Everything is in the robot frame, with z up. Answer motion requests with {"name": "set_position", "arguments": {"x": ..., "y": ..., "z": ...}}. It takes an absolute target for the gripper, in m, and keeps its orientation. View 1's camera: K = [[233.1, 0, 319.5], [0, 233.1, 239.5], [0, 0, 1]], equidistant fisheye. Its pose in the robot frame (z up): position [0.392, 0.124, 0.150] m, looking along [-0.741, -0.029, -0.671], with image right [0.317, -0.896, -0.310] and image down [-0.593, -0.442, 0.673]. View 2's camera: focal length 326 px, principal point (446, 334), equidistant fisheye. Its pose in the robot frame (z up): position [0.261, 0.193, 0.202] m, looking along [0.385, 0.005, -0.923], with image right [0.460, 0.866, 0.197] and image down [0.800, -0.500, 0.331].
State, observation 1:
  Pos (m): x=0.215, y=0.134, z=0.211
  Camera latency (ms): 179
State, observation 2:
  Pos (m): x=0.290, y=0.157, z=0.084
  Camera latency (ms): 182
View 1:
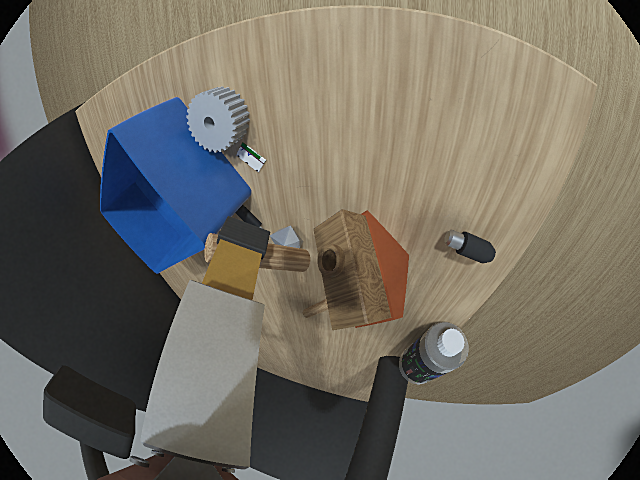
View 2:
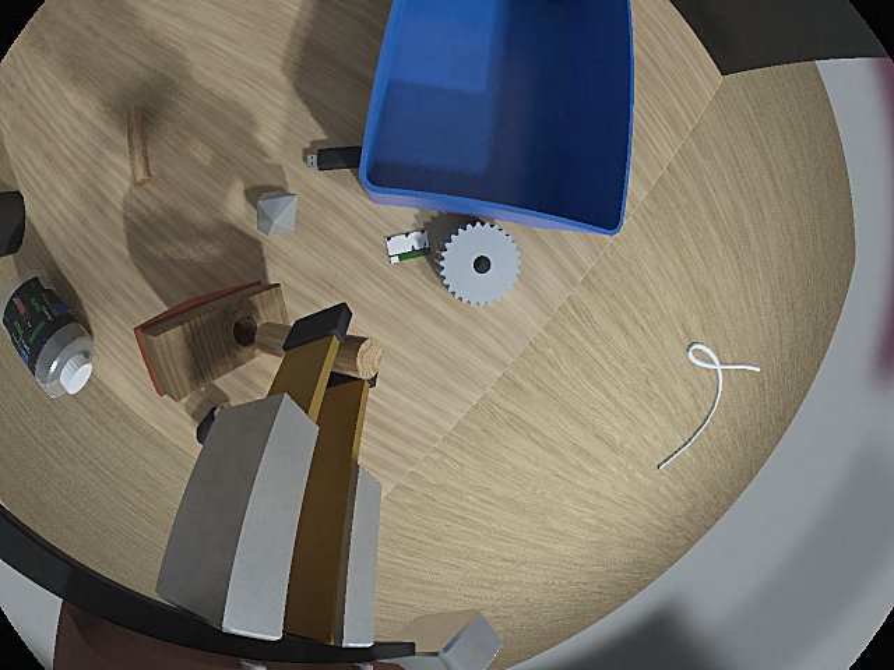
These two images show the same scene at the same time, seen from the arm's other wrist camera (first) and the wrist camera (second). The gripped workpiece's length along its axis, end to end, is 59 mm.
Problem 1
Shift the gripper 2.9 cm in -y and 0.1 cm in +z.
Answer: {"name": "set_position", "arguments": {"x": 0.290, "y": 0.128, "z": 0.085}}
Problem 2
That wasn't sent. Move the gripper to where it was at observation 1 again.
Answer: {"name": "set_position", "arguments": {"x": 0.215, "y": 0.134, "z": 0.211}}
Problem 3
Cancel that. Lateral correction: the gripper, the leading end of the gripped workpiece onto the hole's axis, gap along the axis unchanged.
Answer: {"name": "set_position", "arguments": {"x": 0.289, "y": 0.158, "z": 0.083}}
